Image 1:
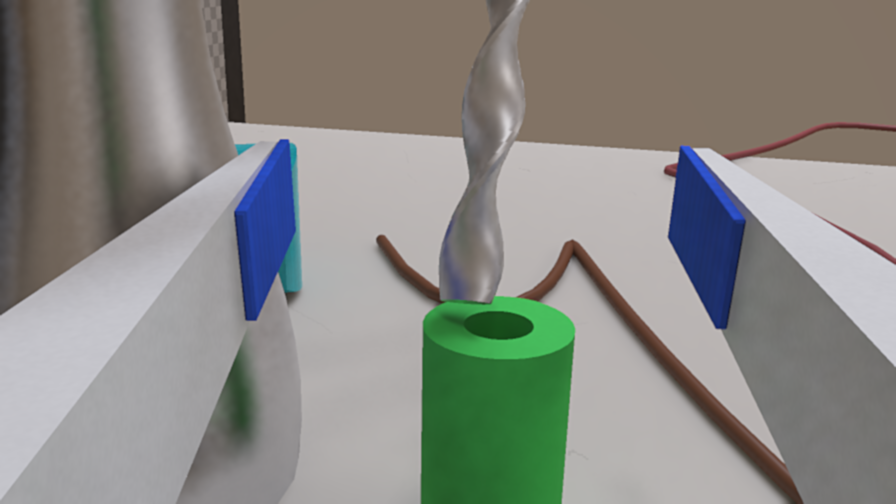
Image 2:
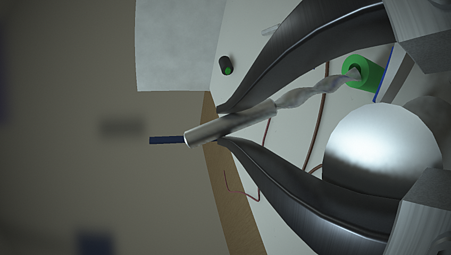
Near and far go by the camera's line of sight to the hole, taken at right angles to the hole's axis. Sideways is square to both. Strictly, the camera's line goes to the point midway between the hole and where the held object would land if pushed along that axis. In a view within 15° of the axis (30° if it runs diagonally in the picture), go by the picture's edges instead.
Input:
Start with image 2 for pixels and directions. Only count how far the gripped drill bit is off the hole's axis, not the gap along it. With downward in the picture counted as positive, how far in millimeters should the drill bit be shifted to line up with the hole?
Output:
-1.5 mm
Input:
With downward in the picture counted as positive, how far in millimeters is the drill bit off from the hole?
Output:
+1.5 mm
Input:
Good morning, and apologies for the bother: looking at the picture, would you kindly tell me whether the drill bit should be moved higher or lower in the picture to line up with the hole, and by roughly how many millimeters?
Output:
Higher, by 1.5 mm
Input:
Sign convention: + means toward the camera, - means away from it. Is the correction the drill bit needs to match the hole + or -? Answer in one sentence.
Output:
The correction is -.
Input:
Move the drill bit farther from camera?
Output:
Yes
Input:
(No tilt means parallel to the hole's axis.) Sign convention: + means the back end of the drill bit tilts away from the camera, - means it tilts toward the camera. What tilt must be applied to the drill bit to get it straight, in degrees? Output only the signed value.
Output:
-10
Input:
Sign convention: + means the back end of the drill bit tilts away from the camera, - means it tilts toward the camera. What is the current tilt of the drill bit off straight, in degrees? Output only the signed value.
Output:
+10
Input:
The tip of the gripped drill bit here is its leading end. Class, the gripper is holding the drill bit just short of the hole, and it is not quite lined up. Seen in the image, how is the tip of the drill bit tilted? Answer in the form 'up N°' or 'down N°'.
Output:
up 28°
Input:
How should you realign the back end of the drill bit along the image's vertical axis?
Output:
Tilt it up
